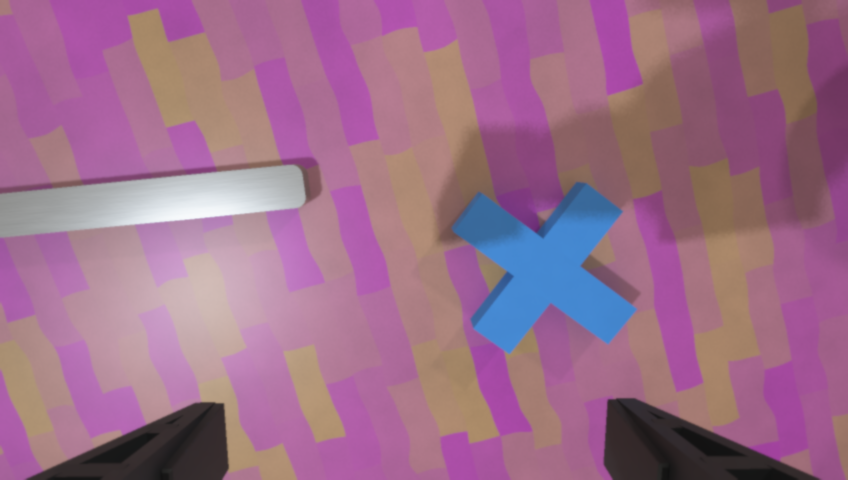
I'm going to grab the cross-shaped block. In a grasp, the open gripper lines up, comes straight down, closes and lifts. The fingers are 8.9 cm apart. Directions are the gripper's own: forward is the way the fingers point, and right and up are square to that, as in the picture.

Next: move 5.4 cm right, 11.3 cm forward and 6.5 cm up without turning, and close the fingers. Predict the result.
The fingers miss it, and close on air.
